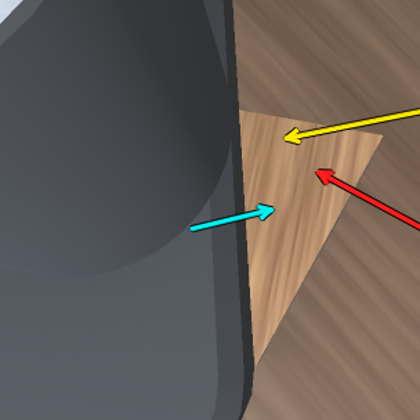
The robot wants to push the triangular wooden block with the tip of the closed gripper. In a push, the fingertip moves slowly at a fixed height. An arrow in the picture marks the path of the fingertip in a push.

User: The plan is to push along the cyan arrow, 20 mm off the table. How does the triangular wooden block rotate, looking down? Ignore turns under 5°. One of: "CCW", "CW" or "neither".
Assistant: neither
